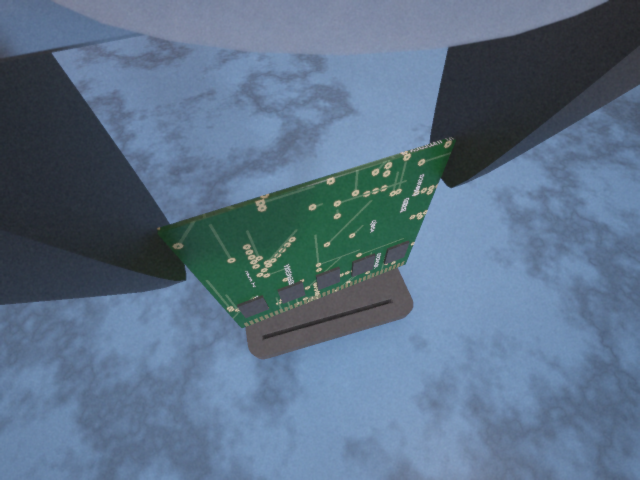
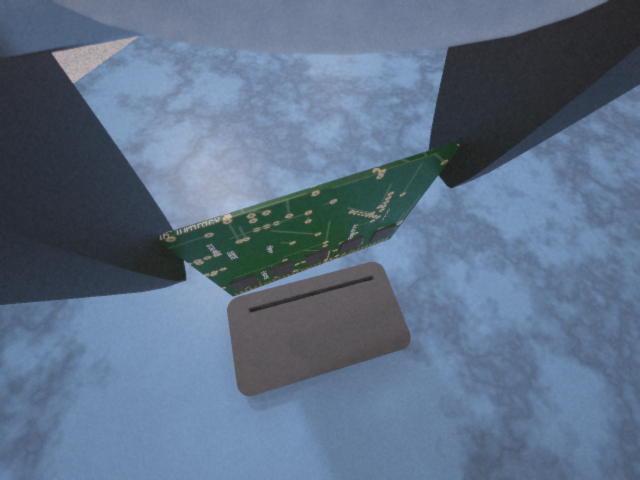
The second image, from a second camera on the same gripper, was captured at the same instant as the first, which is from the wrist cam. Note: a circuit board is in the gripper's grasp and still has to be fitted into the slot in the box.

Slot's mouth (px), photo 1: [328, 318]
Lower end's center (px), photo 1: [327, 293]
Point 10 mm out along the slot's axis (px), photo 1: [329, 313]
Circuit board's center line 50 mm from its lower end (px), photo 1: [322, 214]
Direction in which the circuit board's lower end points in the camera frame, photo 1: [0.05, 0.57, 0.82]
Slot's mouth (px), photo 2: [313, 293]
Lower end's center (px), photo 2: [315, 264]
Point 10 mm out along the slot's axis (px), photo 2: [312, 288]
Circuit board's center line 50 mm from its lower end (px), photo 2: [320, 211]
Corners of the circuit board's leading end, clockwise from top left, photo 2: [235, 291], [385, 237], [387, 240], [236, 295]
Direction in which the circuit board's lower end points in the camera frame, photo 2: [-0.05, 0.37, 0.93]
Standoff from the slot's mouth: 43 mm
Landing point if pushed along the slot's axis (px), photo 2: [314, 291]
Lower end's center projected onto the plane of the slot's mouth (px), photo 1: [327, 320]

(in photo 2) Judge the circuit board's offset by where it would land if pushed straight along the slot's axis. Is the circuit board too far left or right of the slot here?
right

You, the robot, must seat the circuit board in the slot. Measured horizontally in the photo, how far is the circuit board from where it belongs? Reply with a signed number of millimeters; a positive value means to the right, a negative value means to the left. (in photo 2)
+1 mm

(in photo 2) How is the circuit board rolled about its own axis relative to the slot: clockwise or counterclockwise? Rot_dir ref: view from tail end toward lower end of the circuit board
Counterclockwise

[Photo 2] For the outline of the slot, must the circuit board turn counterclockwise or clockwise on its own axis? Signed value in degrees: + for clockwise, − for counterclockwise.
6

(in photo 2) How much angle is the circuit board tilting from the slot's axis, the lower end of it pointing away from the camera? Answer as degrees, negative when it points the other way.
4

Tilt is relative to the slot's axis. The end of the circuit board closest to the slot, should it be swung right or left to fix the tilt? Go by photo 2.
It should be swung right.

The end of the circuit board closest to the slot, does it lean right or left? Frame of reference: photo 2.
It leans left.

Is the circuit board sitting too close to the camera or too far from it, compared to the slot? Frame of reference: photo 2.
Too far

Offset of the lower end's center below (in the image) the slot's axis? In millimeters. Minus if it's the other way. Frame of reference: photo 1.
1

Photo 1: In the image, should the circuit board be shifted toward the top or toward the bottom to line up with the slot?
Toward the top
